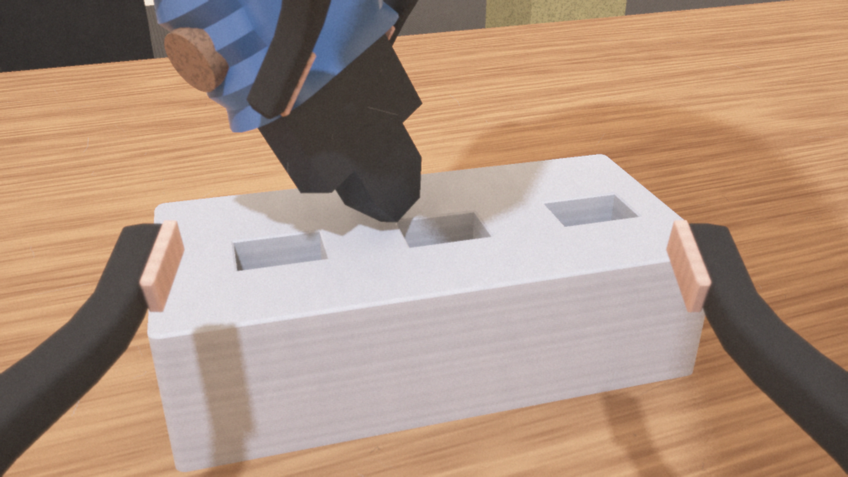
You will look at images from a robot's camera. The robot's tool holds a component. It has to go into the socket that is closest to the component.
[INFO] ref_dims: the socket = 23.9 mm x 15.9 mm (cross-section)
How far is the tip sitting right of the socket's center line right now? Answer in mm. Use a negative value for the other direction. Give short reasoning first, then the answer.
Tip at (400, 209), socket at (443, 228)
Gap along the axis ≈ 4.1 mm
Pushed straight in, it lands at (400, 222)
Its miss has a component of 42.5 px left
Scale that way ≈ 3.48 px/mm
Offset = 42.5 / 3.48 = 12.2 mm
=> -12.2
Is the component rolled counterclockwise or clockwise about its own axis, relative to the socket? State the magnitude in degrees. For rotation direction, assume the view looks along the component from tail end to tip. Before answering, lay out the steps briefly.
Across its tip, its midline runs from (389, 222) to (411, 197)
Matched to the socket, that would run from (383, 219) to (417, 199)
So it's rolled about 35° counterclockwise
=> counterclockwise, 35°
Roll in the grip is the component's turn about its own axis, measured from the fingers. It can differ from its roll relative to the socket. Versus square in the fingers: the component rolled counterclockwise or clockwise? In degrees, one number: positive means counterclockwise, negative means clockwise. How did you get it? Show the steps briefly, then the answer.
Across its tip, its midline runs from (389, 222) to (411, 197)
Square in the fingers, that would run from (396, 221) to (404, 198)
So it's rolled about 26° clockwise
=> -26
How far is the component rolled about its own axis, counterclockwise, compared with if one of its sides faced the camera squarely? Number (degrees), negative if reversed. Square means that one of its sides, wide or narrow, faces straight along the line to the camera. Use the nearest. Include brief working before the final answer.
Across its tip, its midline runs from (389, 222) to (411, 197)
Square to the camera, that would run from (383, 219) to (417, 199)
So it's rolled about 35° counterclockwise
=> 35
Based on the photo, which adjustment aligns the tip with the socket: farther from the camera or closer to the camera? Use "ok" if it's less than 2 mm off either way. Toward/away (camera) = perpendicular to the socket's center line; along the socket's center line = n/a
closer
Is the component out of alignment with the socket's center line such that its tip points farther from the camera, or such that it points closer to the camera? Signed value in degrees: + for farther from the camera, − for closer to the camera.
2
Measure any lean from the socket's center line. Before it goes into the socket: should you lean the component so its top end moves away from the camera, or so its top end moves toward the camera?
away
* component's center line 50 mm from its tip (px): (310, 58)
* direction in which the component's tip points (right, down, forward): [0.45, 0.76, 0.46]
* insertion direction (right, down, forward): [0.00, 0.87, 0.49]
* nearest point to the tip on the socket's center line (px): (443, 215)
